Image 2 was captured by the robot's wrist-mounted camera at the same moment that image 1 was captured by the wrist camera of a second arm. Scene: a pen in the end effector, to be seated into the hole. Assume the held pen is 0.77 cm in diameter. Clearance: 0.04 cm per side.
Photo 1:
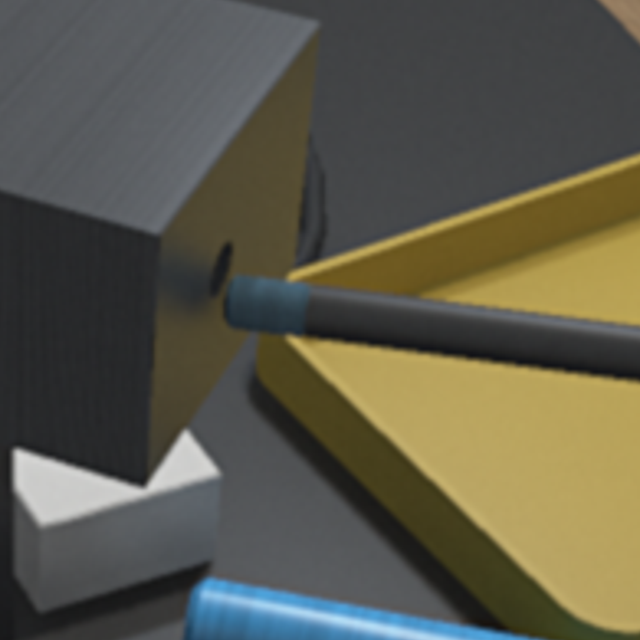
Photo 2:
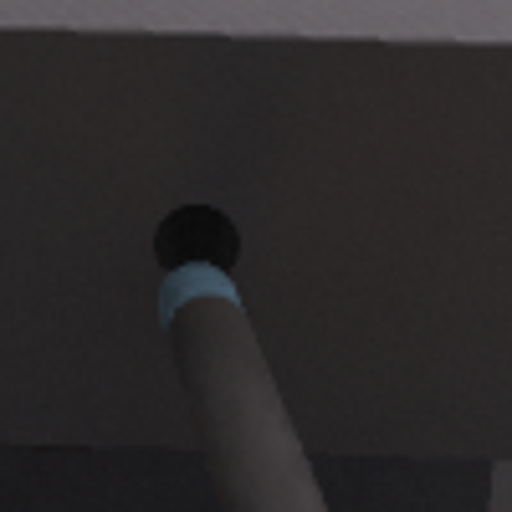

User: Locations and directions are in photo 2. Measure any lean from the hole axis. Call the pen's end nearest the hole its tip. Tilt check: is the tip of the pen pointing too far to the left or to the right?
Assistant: left
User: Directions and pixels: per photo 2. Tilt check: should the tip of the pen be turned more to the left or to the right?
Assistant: right
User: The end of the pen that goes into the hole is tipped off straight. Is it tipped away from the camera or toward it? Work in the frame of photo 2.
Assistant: away
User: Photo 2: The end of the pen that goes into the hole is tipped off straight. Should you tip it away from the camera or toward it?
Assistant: toward
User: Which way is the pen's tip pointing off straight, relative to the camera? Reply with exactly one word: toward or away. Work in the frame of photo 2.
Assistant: away
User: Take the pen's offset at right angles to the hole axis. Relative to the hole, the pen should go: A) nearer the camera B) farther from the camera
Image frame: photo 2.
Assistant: A
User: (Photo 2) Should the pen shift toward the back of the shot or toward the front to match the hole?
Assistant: Toward the front
